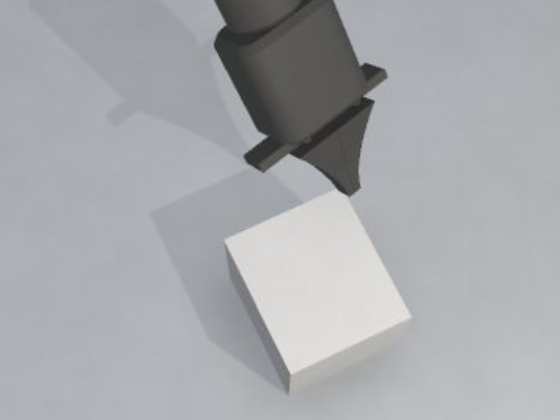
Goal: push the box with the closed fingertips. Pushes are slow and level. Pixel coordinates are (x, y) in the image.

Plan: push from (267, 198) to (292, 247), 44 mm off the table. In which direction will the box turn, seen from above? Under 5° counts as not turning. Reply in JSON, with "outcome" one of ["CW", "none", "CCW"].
{"outcome": "none"}
